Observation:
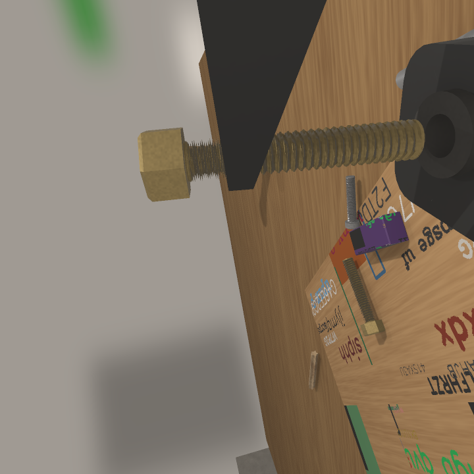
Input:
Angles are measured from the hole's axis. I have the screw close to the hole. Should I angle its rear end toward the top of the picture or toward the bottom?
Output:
Bottom
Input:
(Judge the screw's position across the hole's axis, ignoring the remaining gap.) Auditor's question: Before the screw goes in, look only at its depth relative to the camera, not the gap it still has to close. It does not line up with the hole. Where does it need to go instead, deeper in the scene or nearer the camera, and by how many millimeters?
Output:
Nearer the camera, 3 mm
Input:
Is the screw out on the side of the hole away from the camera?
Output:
Yes
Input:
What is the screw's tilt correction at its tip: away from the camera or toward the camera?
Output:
The tip needs 5° away from the camera.
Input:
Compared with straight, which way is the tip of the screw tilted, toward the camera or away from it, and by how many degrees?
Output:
Toward the camera, 5°
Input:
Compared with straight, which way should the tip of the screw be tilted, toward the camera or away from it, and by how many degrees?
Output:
Away from the camera, 5°
